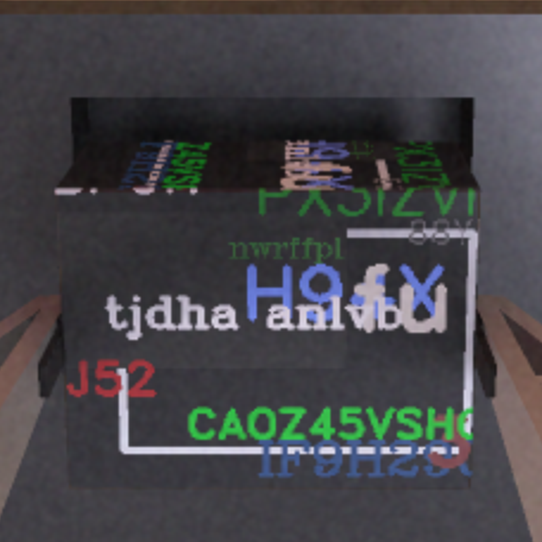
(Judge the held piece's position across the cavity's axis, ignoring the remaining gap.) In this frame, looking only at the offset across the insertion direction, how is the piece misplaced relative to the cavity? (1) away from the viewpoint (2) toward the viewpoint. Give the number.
1
